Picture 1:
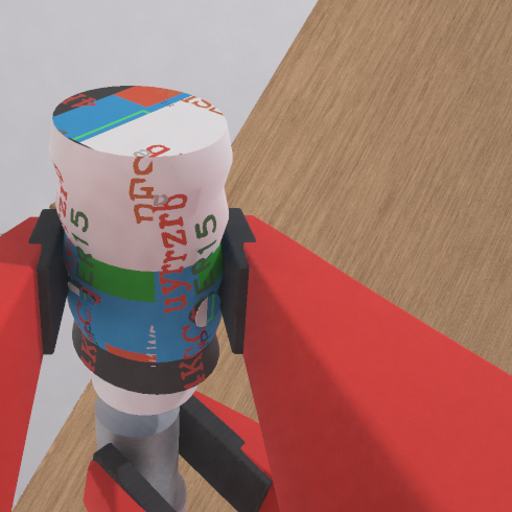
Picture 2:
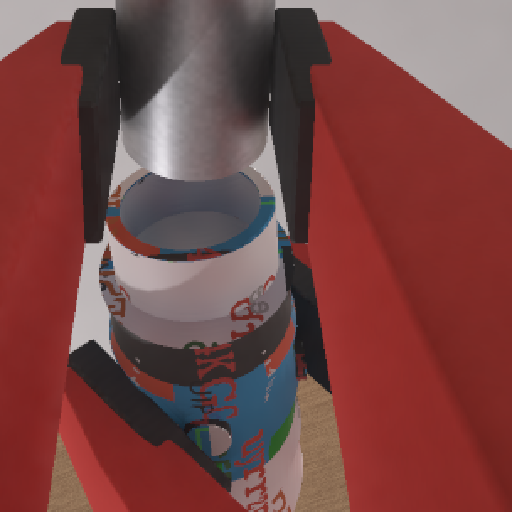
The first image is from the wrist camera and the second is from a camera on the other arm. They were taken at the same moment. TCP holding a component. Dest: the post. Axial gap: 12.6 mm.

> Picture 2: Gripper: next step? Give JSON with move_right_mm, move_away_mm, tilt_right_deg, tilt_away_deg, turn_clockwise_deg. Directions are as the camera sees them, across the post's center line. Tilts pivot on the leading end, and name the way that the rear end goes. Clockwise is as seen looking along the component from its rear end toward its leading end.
{"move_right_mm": 0.7, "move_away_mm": 2.7, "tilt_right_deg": -5, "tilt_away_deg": 4, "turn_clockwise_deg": 0}
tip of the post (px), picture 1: [136, 405]
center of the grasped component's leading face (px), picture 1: [145, 373]
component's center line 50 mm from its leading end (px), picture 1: [140, 212]
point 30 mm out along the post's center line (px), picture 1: [134, 316]
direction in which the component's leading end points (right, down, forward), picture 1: [0.04, 0.81, 0.58]
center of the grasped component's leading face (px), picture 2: [189, 203]
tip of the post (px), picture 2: [194, 133]
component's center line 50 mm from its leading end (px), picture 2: [212, 409]
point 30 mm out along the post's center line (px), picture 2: [193, 265]
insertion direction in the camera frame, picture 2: [0.00, -0.81, -0.58]
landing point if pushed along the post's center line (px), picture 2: [189, 143]
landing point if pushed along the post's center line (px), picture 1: [145, 409]
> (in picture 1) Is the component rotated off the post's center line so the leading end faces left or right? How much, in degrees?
right, 0.7 deg
